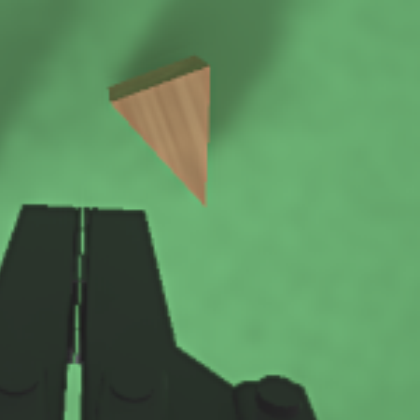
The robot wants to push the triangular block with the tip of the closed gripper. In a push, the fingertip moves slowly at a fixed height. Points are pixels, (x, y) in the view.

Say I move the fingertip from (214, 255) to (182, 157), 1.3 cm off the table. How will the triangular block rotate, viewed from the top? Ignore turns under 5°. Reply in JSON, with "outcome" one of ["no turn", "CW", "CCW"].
{"outcome": "no turn"}
